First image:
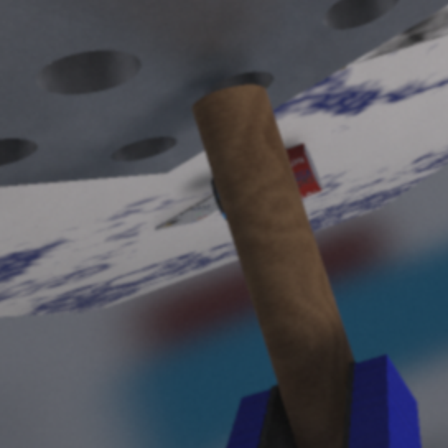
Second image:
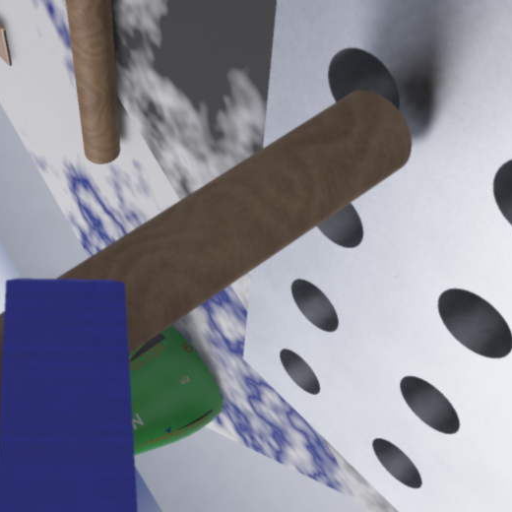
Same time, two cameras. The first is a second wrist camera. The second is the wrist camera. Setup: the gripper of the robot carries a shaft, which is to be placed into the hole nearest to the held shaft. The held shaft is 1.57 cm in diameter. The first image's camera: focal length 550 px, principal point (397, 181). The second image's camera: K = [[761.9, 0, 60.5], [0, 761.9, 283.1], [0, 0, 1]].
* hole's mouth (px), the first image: (239, 88)
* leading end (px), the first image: (229, 100)
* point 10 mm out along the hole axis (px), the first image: (254, 128)
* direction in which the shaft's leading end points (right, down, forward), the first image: [-0.33, -0.94, 0.09]
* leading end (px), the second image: (373, 132)
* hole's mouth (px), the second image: (362, 89)
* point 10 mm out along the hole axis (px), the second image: (320, 117)
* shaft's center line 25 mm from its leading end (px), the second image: (265, 202)
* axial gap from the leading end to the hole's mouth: 0.005 m
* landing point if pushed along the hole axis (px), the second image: (391, 119)
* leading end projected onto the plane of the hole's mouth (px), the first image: (222, 81)
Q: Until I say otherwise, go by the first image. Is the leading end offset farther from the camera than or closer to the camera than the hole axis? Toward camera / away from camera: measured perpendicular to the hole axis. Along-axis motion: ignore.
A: closer
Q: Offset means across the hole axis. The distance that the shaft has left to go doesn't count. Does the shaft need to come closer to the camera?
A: No.
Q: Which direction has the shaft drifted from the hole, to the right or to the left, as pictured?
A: It has drifted to the left.
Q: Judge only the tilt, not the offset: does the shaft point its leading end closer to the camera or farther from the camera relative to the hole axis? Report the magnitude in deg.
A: 1° closer
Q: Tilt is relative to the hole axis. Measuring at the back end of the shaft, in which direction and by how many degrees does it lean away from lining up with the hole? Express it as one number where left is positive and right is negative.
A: +2°
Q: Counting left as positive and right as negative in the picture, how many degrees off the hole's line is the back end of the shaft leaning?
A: 2°
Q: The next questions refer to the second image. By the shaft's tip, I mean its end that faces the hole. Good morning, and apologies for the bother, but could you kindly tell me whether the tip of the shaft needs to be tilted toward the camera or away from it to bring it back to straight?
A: Toward
